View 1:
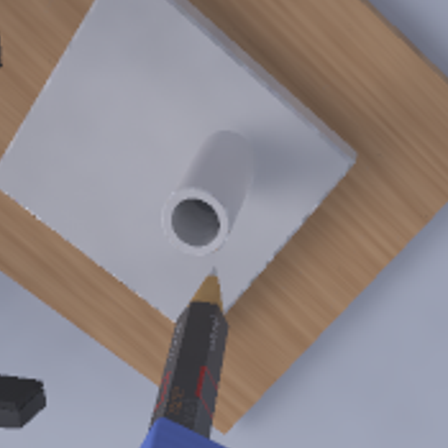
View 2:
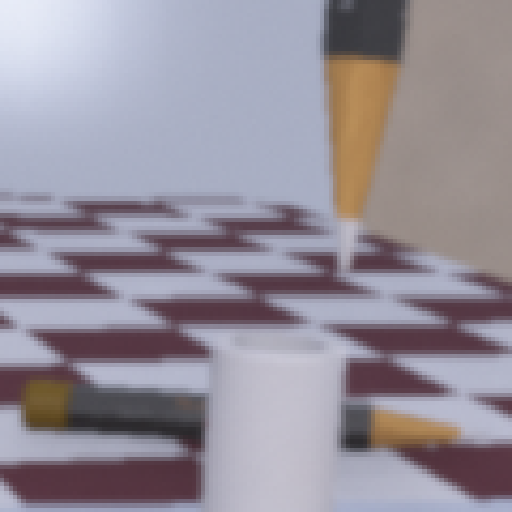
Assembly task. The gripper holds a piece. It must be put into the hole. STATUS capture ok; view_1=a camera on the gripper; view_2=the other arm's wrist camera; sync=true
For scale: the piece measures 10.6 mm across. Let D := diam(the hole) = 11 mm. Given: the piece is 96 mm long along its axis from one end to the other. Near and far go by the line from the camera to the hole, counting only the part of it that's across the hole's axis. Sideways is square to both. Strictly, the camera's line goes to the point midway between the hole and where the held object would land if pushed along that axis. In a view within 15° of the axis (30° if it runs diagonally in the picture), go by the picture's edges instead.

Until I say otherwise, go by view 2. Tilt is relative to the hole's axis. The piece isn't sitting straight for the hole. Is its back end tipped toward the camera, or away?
Away
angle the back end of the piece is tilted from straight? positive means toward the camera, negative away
-5°
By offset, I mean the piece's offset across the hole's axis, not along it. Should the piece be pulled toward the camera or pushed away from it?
pulled
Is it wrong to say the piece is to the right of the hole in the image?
No
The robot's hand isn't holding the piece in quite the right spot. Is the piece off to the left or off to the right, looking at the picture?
It's off to the right.
